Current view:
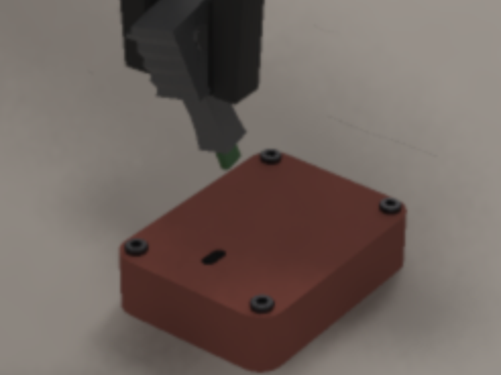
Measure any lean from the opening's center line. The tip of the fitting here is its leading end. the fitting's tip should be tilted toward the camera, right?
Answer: yes
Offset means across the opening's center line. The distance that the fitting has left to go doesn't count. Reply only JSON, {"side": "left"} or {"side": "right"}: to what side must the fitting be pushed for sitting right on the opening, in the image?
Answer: {"side": "left"}
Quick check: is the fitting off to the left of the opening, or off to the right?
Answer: It's off to the right.
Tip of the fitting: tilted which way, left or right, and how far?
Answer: 18° to the right
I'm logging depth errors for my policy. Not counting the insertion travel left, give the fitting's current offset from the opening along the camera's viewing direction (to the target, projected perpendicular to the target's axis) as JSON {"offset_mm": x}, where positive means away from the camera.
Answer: {"offset_mm": 6}
